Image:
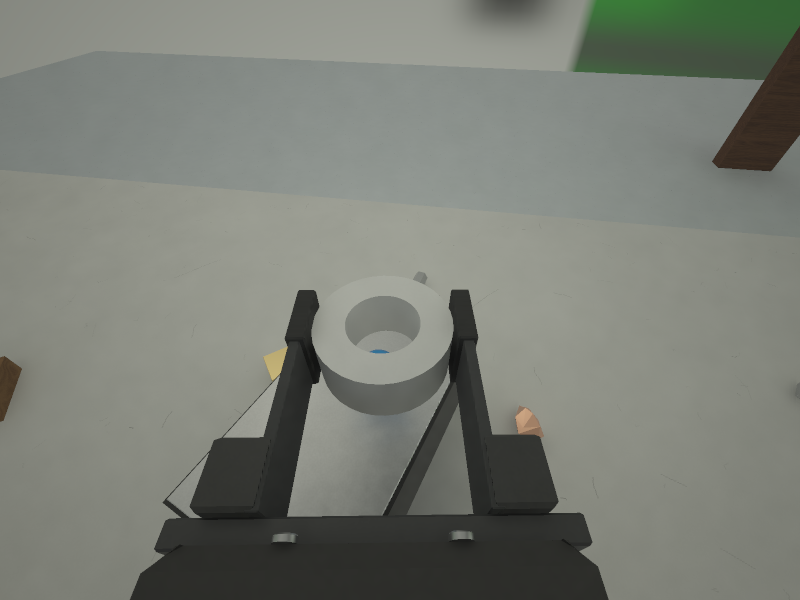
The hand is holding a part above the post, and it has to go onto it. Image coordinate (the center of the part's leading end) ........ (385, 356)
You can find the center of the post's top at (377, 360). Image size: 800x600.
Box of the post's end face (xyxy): [364, 350, 390, 372]
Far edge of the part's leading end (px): (381, 311)
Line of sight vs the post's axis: 35 degrees
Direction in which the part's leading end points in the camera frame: [0.01, 0.70, 0.72]
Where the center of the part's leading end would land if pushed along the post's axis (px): (387, 389)
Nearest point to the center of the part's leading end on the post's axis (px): (374, 326)
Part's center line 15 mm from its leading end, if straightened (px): (384, 330)

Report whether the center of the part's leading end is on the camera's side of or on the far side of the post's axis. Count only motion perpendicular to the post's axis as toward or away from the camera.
Camera's side
